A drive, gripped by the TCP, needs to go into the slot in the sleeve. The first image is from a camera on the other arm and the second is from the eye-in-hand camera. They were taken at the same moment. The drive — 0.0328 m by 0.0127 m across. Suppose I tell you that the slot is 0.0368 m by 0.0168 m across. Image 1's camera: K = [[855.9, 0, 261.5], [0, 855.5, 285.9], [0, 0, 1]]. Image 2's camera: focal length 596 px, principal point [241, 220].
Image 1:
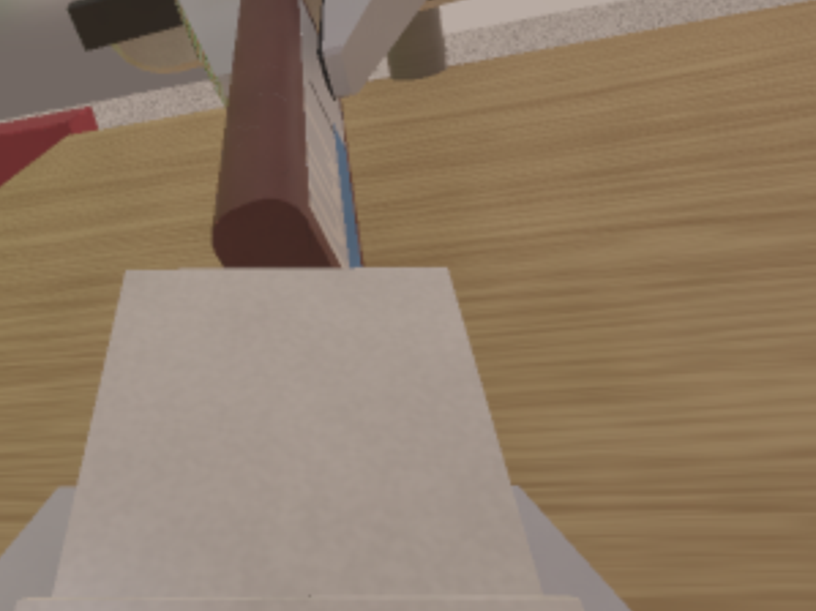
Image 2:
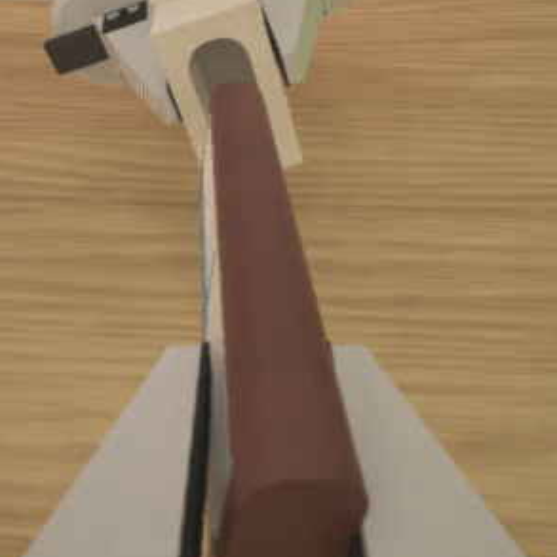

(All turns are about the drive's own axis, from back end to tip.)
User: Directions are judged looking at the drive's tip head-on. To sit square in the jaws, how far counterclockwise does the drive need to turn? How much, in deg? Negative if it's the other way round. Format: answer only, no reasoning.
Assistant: -9

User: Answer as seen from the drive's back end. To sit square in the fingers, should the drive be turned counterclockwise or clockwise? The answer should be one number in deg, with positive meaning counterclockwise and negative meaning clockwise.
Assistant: 9
